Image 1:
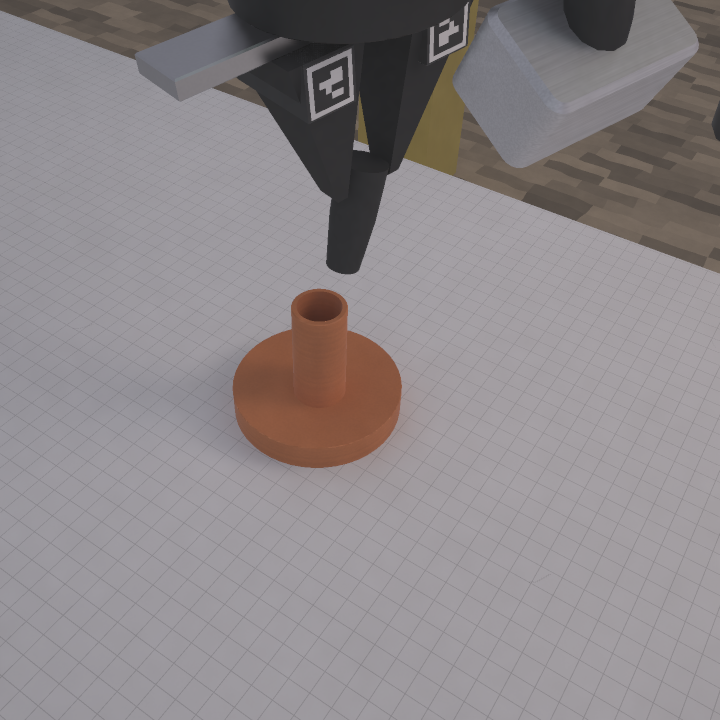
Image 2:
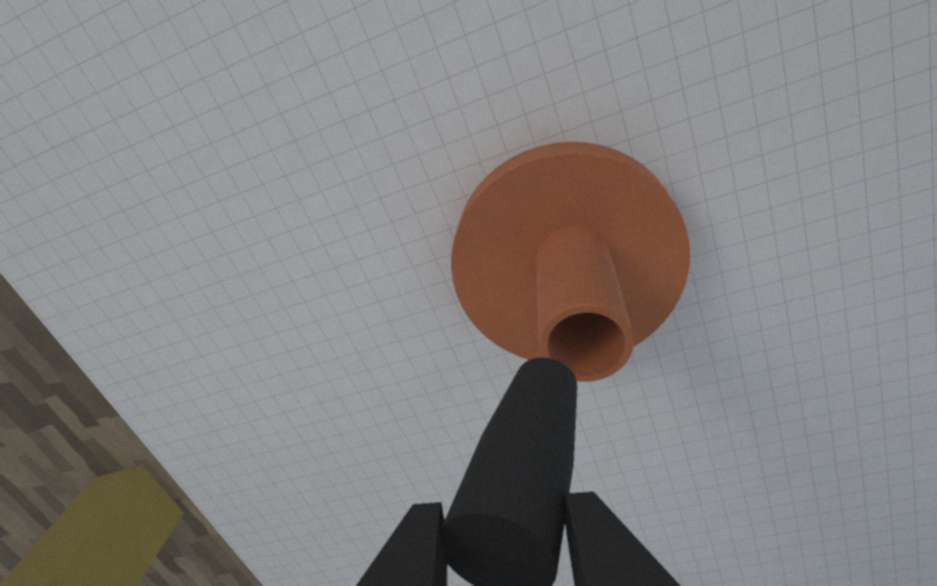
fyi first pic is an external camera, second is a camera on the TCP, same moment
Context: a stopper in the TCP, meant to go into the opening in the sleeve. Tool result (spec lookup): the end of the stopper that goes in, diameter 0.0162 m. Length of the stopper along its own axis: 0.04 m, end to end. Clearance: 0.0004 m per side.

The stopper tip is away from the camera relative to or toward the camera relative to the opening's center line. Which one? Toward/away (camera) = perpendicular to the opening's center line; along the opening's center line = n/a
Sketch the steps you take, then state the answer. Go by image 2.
Image 2: tip at (546, 382), opening at (585, 345)
Image 1: tip at (342, 265), opening at (319, 306)
Let g be the gap along the axis, d the offset away from image 2's camera, and s the offset to the right in image 2
s ≈ -8.8 mm
In image 2 it looks 6.3 mm out along the axis: 0.56 g + 0.82 d + 0.05 s = 6.3
In image 1 it looks 8.4 mm across the axis (right is positive): -0.67 d - 0.74 s = 8.4
Solving: g = 16.2 mm, d = -2.8 mm
Answer: Toward
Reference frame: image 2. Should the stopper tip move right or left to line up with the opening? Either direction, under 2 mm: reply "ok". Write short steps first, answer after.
Tip at (546, 382), opening at (585, 345)
Gap along the axis ≈ 16.0 mm
Pushed straight in, it lands at (544, 338)
Its miss has a component of 40.3 px left
Scale that way ≈ 4.56 px/mm
Offset = 40.3 / 4.56 = 8.8 mm
Answer: Right
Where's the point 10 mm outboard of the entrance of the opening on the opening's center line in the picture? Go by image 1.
(319, 285)
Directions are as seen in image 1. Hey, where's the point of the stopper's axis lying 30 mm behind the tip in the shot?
(358, 188)
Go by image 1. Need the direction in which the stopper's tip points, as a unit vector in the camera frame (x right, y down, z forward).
[-0.18, 0.79, 0.59]
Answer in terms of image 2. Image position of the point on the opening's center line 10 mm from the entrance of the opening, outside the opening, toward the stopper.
(590, 372)
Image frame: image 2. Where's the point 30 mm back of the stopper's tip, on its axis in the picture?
(511, 502)
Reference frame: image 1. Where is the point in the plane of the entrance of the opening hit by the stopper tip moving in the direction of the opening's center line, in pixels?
(342, 299)
